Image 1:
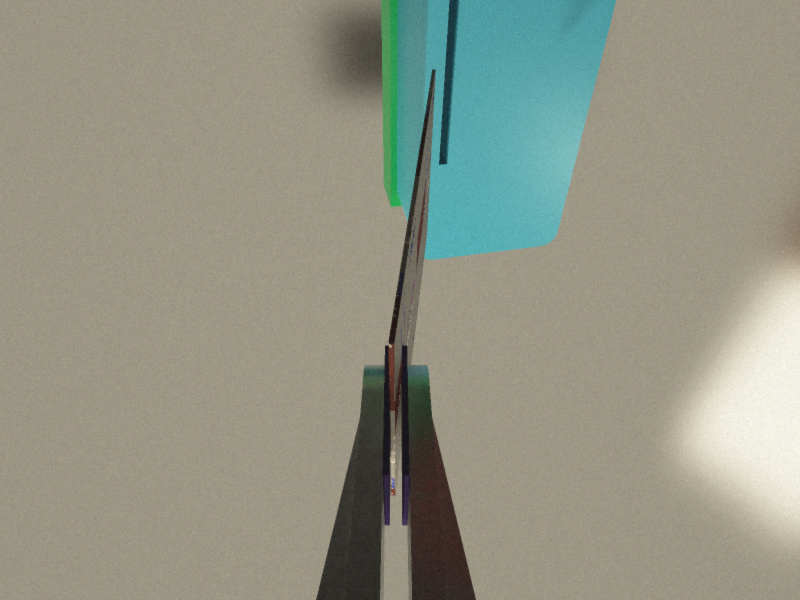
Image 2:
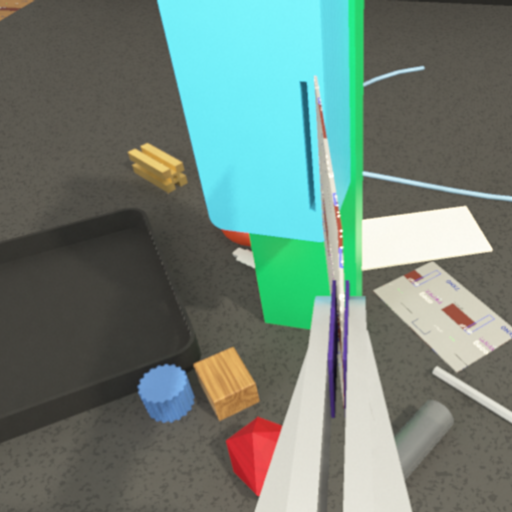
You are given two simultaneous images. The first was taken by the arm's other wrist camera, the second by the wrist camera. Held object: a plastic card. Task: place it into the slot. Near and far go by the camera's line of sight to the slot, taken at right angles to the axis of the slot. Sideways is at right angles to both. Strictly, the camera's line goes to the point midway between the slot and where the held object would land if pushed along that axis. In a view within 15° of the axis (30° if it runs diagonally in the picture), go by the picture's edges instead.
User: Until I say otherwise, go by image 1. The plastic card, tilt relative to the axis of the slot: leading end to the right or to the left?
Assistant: Right
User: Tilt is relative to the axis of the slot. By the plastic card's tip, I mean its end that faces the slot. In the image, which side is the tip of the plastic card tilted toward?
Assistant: Right
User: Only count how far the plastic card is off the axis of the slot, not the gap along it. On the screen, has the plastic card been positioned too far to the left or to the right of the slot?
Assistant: It has been positioned too far to the left.
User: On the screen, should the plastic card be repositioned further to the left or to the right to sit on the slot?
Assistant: It should be repositioned further to the right.
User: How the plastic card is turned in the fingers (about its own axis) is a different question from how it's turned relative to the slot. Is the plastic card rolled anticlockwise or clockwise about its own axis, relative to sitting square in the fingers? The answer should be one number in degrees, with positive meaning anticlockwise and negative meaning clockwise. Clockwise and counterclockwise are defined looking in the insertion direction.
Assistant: 0
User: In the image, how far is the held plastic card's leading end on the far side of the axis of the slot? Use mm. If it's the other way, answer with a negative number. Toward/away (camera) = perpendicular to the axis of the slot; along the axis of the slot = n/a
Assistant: +5.6
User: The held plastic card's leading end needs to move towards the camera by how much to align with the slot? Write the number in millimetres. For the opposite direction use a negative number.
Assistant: +5.6
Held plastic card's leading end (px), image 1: (429, 162)
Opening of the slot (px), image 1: (448, 81)
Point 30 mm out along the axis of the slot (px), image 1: (478, 126)
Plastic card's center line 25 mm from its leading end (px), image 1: (421, 218)
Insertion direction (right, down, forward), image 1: [-0.19, -0.67, 0.71]
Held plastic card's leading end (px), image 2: (319, 156)
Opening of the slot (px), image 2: (308, 152)
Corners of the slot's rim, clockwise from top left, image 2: (299, 81), (307, 81), (316, 211), (309, 211)
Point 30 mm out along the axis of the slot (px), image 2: (286, 196)
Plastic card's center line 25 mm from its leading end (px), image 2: (324, 194)
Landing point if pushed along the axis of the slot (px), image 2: (335, 124)
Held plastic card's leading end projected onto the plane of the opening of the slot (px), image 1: (411, 125)
